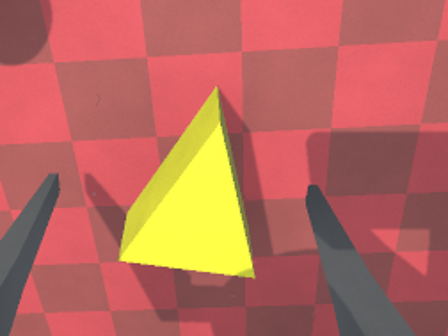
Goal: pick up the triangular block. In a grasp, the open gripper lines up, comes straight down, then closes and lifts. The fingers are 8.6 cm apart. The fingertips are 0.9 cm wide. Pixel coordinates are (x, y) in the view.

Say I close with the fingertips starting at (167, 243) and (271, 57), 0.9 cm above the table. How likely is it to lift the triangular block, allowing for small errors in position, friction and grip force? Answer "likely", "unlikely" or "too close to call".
too close to call
